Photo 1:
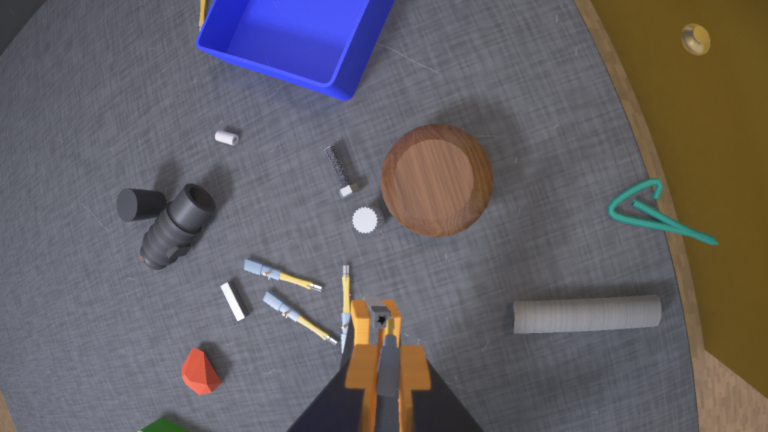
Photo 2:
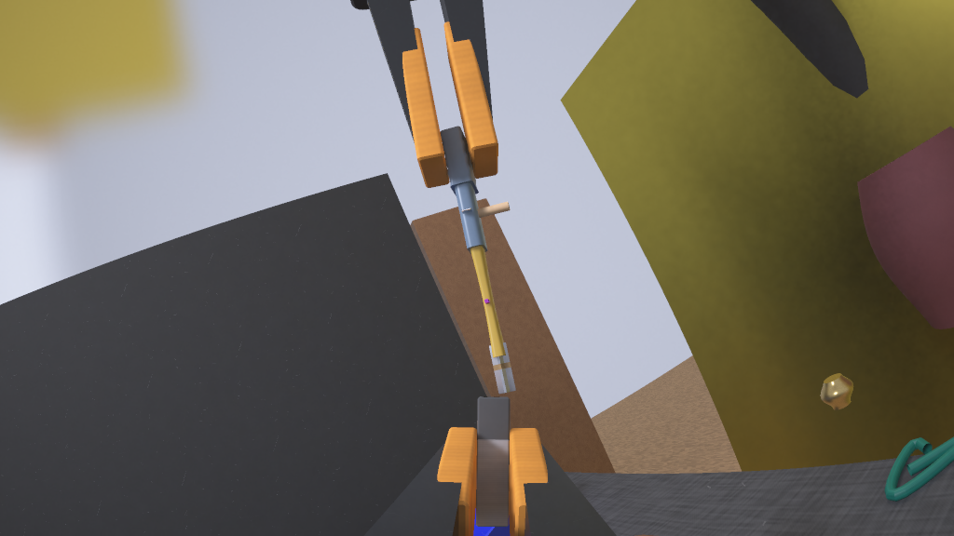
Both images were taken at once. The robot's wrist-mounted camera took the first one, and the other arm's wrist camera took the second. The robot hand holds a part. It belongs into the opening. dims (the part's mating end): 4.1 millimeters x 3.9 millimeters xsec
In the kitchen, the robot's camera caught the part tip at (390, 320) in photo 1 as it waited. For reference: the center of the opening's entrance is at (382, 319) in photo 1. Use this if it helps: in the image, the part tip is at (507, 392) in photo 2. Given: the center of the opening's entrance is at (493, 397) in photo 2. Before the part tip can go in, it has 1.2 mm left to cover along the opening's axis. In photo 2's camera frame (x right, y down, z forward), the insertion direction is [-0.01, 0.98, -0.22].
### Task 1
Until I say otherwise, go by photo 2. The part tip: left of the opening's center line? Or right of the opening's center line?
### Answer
Right
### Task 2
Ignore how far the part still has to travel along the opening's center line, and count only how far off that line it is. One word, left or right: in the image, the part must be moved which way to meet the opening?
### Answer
left
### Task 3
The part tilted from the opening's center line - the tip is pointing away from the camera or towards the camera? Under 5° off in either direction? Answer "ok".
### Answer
ok
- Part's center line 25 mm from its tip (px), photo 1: (389, 337)
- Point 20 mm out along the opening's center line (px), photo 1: (392, 333)
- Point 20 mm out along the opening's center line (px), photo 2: (494, 312)
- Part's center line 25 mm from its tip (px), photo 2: (486, 289)
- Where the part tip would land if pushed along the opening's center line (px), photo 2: (507, 397)
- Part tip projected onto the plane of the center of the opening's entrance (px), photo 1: (389, 319)
